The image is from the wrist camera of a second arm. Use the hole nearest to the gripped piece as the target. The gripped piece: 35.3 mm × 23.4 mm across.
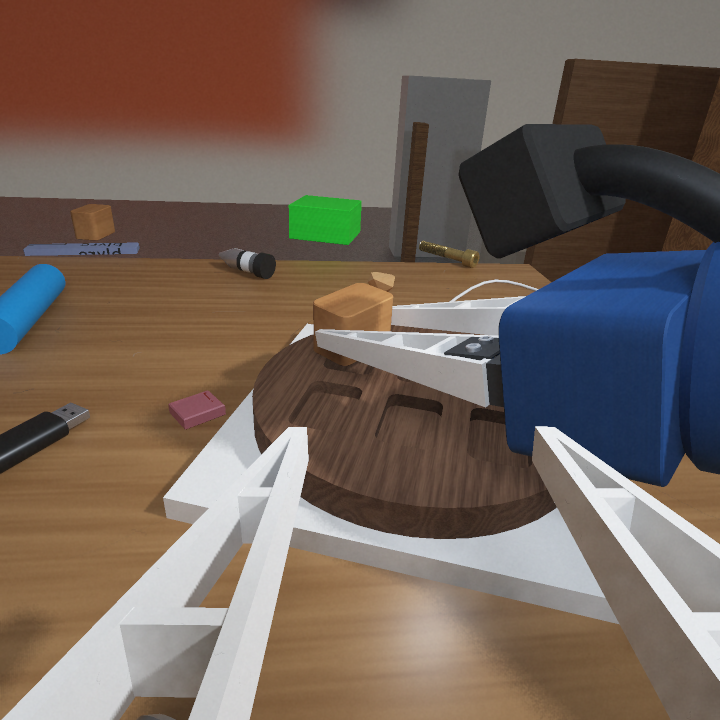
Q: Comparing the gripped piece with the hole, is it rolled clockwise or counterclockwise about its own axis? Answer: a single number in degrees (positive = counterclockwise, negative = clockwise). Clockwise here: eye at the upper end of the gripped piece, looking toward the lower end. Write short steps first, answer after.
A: Across its lower end, its midline runs from [335, 338] to [369, 354]
Matched to the hole, that would run from [330, 342] to [374, 349]
So it's rolled about 28° clockwise
Final answer: -28
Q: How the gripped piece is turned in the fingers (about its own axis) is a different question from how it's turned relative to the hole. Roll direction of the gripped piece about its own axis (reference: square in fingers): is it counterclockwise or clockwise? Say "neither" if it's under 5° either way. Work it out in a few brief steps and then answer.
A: Across its lower end, its midline runs from [335, 338] to [369, 354]
Square in the fingers, that would run from [335, 338] to [369, 354]
So it's rolled about 0°
Final answer: neither
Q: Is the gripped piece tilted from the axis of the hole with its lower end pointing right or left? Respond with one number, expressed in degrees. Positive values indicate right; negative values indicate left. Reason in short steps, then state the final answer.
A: Lower end at [352, 346]
20 mm back along its center line: [353, 309]
If it were straight, that would be at [354, 308]
The difference has a component of 0.5 px left
At about 2.12 px/mm, that's 0.5 / 2.12 = 0.2 mm
Its upper end leans asin(0.2 / 20) = 1° that way, so its lower end points right
Final answer: 1
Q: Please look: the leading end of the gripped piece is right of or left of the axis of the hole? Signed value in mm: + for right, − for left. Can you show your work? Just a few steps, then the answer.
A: Lower end at [352, 346], hole at [354, 354]
Gap along the axis ≈ 5.9 mm
Pushed straight in, it lands at [351, 356]
Its miss has a component of 2.9 px left
Scale that way ≈ 2.0 px/mm
Offset = 2.9 / 2.0 = 1.4 mm
Final answer: -1.4
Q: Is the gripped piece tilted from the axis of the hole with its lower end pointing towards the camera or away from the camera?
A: away
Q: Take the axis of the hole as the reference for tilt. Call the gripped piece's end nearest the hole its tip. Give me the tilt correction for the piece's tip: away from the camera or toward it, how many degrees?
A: Toward the camera, 3°
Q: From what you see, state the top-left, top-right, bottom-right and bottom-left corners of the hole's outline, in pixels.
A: [341, 336], [385, 343], [370, 375], [321, 367]
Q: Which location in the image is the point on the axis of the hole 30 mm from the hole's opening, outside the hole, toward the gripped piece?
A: [357, 298]
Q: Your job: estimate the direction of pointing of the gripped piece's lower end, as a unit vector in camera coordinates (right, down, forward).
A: [-0.04, 0.85, 0.52]
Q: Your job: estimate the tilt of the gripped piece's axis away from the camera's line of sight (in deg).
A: 60
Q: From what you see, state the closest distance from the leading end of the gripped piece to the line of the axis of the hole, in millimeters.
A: 2.6
